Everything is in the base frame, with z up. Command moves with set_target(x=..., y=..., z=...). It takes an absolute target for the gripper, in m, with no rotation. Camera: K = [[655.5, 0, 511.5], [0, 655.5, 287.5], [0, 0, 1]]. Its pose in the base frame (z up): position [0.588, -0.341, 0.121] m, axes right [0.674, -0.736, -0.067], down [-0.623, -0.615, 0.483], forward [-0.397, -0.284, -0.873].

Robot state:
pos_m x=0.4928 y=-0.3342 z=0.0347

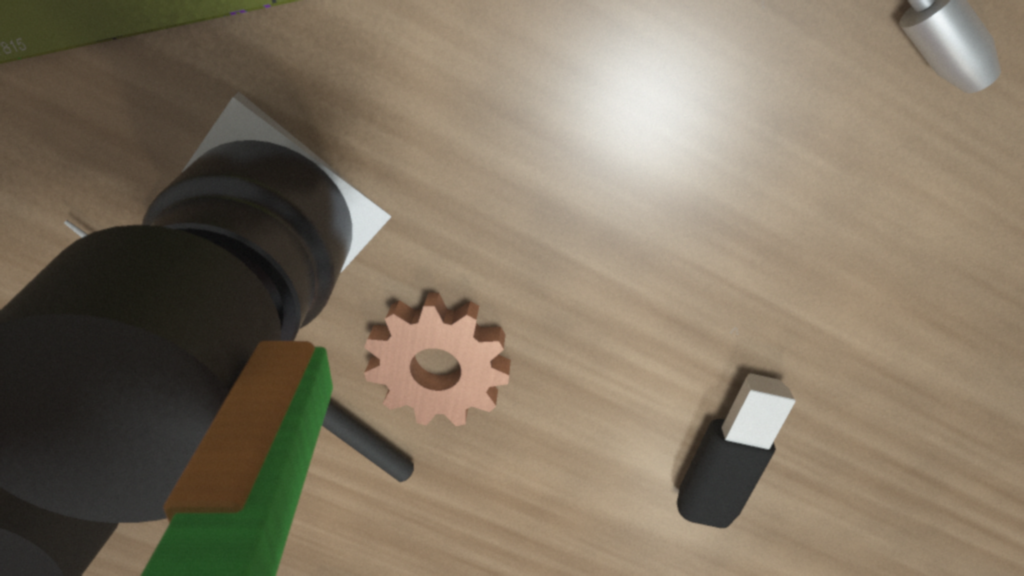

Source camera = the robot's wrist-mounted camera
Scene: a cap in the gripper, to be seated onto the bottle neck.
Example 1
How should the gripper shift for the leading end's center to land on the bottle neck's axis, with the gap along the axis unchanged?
set_target(x=0.4924, y=-0.3385, z=0.0343)
